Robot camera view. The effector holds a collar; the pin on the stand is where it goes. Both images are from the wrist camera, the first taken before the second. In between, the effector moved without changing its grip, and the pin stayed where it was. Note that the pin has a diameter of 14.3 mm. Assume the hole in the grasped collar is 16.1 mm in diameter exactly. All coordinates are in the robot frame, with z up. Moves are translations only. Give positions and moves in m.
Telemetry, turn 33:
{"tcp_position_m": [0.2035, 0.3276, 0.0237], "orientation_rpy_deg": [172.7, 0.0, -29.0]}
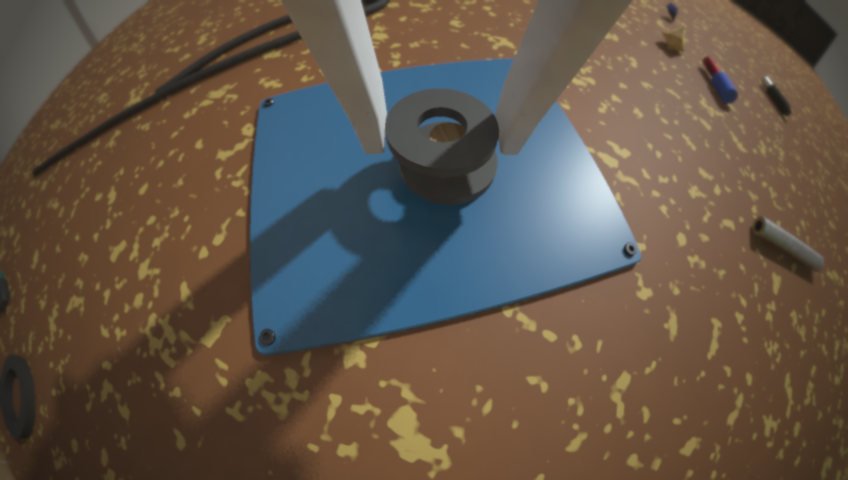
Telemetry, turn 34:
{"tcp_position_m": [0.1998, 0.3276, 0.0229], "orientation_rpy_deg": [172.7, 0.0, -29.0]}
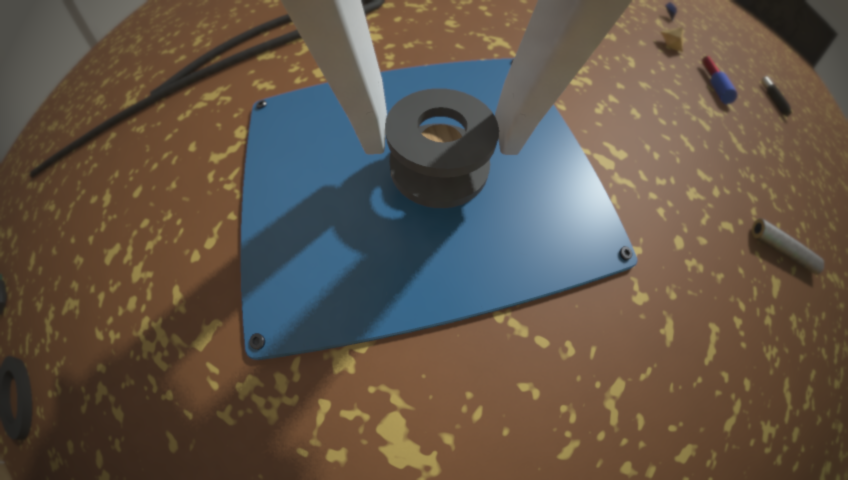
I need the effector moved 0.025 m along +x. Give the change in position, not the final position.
[0.0250, 0.0000, 0.0000]

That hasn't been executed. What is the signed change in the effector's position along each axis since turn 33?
[-0.0037, 0.0000, -0.0008]

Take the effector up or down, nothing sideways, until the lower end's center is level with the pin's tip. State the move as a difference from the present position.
[0.0000, 0.0000, -0.0027]
